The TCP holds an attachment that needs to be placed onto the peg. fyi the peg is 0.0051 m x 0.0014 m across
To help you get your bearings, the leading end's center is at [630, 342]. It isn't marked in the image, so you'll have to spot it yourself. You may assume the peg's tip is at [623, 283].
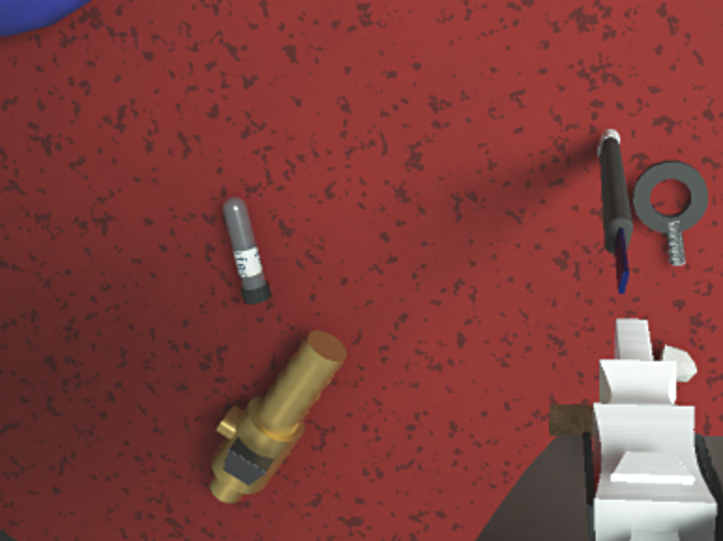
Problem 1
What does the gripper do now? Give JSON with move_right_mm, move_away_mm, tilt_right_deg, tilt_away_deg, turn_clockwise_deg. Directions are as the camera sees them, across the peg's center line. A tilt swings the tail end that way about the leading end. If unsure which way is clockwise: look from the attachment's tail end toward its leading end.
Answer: {"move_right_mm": 0.0, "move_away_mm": 0.0, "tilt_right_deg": 0, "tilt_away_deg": 0, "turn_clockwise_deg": 13}
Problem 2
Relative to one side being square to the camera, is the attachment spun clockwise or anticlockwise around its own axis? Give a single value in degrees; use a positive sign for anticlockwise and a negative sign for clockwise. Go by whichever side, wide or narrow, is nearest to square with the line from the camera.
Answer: -7
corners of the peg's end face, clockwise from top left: [623, 271], [630, 272], [624, 294], [617, 293]
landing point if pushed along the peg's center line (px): [623, 283]
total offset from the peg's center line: 0.0 mm
